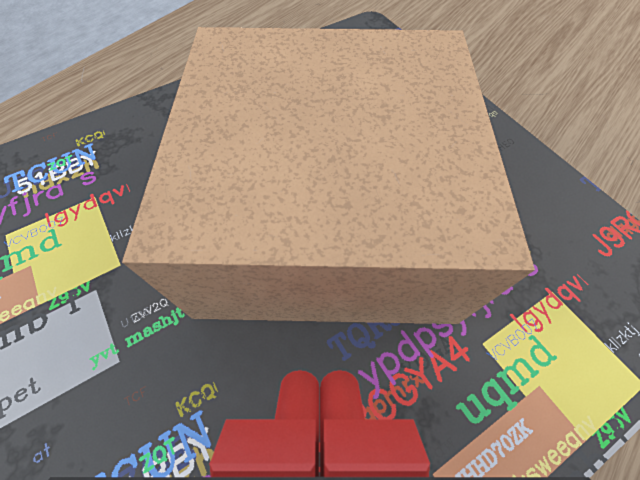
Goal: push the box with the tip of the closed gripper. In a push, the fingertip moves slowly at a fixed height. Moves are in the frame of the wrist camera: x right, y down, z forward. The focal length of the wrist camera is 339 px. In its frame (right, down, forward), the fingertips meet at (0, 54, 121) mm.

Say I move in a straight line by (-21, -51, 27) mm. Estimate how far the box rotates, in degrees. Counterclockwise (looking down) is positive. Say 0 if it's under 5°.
-12

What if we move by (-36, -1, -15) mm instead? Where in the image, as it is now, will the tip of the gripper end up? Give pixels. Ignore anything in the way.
(206, 408)

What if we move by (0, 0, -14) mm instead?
(319, 412)
